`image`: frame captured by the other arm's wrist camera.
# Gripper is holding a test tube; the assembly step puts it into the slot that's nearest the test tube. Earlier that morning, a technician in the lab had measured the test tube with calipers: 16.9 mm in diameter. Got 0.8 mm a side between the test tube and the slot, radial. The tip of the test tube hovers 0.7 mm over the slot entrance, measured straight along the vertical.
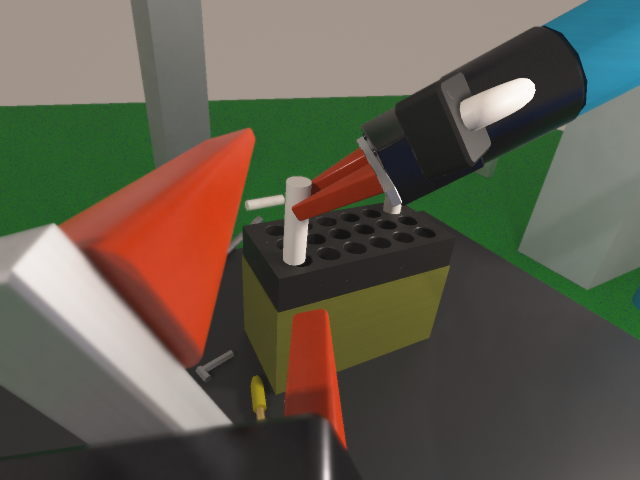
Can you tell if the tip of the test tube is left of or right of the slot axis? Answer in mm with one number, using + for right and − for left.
-4.8
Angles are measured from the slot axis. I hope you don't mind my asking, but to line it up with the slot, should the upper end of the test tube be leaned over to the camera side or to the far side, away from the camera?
Far side
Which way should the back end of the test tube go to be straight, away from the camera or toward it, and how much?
Away from the camera, 4 degrees.
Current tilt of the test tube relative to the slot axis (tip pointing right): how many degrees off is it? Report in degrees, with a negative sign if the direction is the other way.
-1
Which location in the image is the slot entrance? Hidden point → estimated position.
(300, 259)
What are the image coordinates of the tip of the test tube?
(293, 259)
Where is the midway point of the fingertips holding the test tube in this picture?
(294, 207)
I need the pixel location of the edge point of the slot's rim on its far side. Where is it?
(300, 252)
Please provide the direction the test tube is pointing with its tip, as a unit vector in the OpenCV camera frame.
[-0.08, 0.83, 0.55]
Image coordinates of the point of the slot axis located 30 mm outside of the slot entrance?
(302, 224)
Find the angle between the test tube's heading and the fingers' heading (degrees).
57
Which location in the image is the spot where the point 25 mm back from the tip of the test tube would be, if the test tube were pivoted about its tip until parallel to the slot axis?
(295, 230)
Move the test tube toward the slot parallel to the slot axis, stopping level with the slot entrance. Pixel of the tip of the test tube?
(293, 260)
